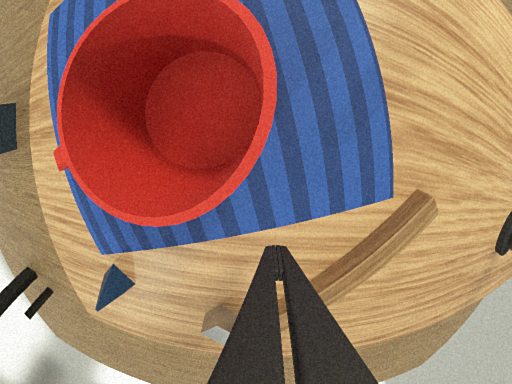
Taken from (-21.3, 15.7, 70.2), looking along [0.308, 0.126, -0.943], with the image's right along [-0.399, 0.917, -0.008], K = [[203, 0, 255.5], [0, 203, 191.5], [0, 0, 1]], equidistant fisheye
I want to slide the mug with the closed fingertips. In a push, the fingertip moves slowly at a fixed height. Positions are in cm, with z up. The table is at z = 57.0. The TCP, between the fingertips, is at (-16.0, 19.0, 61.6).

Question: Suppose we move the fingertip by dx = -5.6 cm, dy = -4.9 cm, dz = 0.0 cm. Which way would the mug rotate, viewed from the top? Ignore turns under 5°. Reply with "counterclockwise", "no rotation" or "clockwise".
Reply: counterclockwise

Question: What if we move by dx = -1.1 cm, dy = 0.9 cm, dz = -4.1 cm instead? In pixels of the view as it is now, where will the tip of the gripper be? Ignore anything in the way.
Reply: (288, 206)
